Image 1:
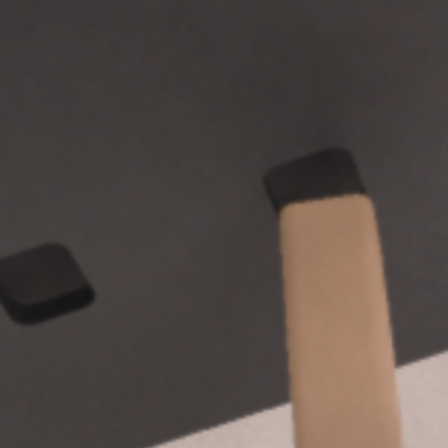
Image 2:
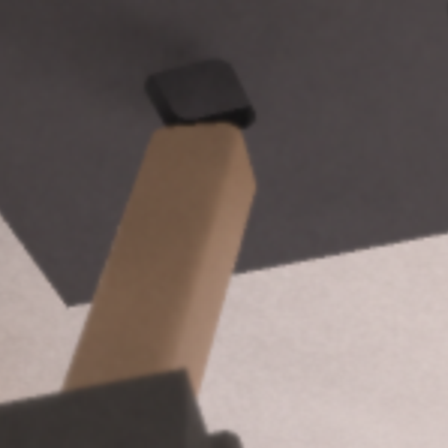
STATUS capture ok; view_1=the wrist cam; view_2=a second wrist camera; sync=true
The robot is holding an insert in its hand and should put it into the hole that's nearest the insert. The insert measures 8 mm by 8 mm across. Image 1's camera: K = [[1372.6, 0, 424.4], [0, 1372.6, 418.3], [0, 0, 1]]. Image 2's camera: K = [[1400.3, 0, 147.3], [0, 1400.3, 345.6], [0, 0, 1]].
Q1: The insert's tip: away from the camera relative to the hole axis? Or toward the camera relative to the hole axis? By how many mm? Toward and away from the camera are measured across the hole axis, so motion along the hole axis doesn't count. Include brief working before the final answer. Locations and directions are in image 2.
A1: Image 2: leading end at [205, 159], hole at [200, 101]
Image 1: leading end at [330, 229], hole at [316, 192]
Let g be the gap along the axis, d the offset away from image 2's camera, and s the offset to the right in image 2
s ≈ 1.2 mm
In image 2 it looks 4.7 mm out along the axis: 0.67 g + 0.74 d - 0.01 s = 4.7
In image 1 it looks 0.5 mm across the axis (right is positive): 0.93 d + 0.36 s = 0.5
Solving: g = 7.0 mm, d = 0.1 mm
=> away, 0.1 mm
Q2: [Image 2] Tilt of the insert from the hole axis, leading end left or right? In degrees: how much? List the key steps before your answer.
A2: Leading end at [205, 159]
20 mm back along its center line: [152, 326]
If it were straight, that would be at [177, 340]
The difference has a component of 27.0 px left
At about 13.03 px/mm, that's 27.0 / 13.03 = 2.1 mm
Its tail end leans asin(2.1 / 20) = 6° that way, so its leading end points right
=> right, 6°
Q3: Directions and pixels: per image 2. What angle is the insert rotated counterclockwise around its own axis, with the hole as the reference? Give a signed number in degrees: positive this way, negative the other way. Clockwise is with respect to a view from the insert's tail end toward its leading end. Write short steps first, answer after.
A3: Across its leading end, its midline runs from [166, 161] to [244, 156]
Matched to the hole, that would run from [168, 165] to [242, 151]
So it's rolled about 8° clockwise
=> -8
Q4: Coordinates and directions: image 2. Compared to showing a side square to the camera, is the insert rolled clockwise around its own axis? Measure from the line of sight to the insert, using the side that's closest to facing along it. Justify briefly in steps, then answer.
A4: Across its leading end, its midline runs from [166, 161] to [244, 156]
Square to the camera, that would run from [166, 146] to [243, 171]
So it's rolled about 27° counterclockwise
=> no
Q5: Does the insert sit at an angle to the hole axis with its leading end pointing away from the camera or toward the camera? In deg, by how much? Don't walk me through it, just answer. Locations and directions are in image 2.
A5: away, 3°
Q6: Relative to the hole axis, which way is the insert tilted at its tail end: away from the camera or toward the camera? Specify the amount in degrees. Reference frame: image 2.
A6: toward, 3°
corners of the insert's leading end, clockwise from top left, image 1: [283, 206], [364, 193], [375, 251], [298, 263]
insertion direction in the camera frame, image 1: [-0.19, -0.71, 0.67]
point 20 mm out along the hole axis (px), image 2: [172, 270]
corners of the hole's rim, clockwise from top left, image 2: [137, 78], [226, 54], [261, 124], [175, 145]
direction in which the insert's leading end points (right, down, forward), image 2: [0.23, -0.73, 0.65]
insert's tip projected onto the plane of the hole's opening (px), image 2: [213, 104]
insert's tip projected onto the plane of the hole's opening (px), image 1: [319, 181]
